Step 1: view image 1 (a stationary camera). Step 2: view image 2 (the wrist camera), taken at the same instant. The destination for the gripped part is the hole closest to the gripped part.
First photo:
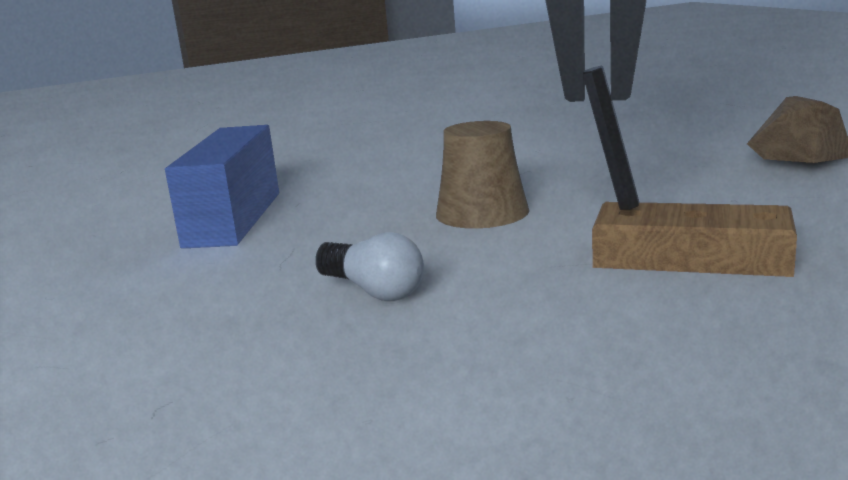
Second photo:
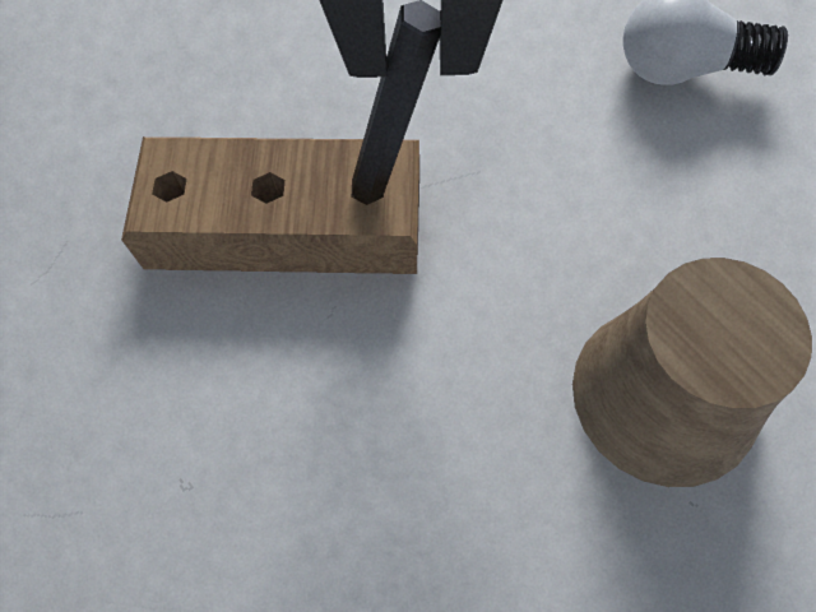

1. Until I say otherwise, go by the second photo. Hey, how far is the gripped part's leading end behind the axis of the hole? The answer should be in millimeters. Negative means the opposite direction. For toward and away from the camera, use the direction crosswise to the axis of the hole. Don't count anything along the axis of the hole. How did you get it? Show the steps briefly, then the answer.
The second photo: tip at (366, 189), hole at (367, 189)
The first photo: tip at (629, 206), hole at (629, 212)
Let g be the gap along the axis, d the offset away from the second photo's camera, and s the offset to the right in the second photo
s ≈ -0.2 mm
In the second photo it looks -0.2 mm out along the axis: 0.55 g + 0.84 d = -0.2
In the first photo it looks 2.4 mm out along the axis: 0.95 g - 0.32 d - 0.02 s = 2.4
Solving: g = 2.0 mm, d = -1.5 mm
So: -1.5
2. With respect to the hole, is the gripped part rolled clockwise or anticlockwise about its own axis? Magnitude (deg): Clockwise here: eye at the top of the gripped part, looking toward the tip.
anticlockwise, 2°
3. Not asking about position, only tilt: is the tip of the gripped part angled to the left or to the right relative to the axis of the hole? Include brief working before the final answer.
Tip at (366, 189)
50 mm back along its center line: (412, 47)
If it were straight, that would be at (348, 46)
The difference has a component of 63.2 px to the right
At about 5.21 px/mm, that's 63.2 / 5.21 = 12.1 mm
Its top leans asin(12.1 / 50) = 14° that way, so its tip points to the left
So: left
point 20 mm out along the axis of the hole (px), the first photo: (629, 165)
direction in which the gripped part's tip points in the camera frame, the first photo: [0.32, 0.91, 0.28]
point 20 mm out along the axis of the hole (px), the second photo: (361, 141)
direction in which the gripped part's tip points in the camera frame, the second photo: [-0.22, 0.41, 0.88]
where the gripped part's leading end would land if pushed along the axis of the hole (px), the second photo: (367, 194)
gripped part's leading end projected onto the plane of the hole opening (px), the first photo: (629, 211)
